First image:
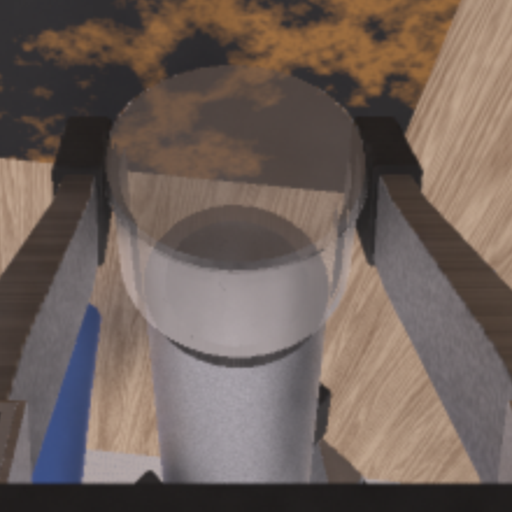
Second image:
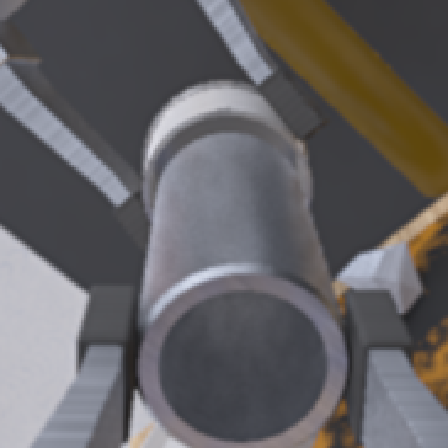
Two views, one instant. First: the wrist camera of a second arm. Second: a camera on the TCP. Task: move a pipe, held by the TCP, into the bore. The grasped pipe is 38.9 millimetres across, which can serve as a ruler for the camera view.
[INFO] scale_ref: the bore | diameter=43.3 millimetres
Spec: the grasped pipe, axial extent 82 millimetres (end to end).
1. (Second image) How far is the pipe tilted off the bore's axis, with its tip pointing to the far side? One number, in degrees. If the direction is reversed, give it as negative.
0
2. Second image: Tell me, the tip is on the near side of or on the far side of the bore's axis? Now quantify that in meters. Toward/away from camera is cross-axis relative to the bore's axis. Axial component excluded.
0.0002 m to the near side
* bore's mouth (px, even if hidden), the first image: (234, 247)
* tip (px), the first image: (235, 279)
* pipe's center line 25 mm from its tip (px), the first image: (235, 346)
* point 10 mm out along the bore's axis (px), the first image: (234, 278)
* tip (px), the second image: (229, 203)
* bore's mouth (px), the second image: (227, 190)
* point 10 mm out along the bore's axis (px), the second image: (228, 203)
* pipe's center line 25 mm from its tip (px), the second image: (232, 240)
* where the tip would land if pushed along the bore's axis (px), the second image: (228, 190)
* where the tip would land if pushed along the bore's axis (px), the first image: (235, 247)
